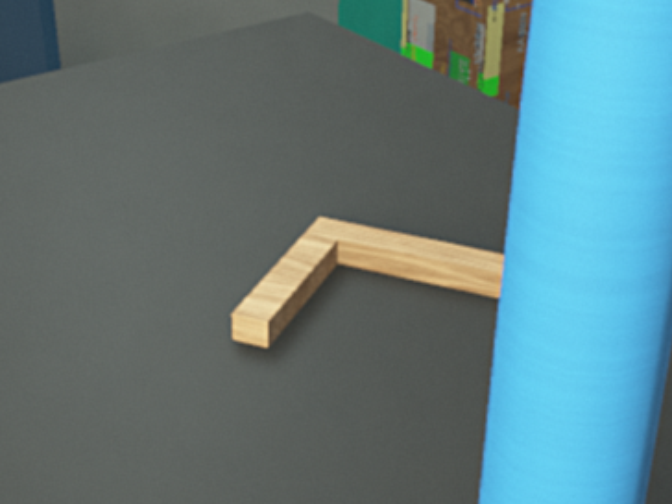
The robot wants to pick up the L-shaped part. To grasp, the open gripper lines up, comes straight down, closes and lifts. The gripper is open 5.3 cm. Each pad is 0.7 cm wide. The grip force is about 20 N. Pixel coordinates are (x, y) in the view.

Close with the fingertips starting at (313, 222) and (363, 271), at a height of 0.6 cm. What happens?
It's held firmly, and lifts cleanly.
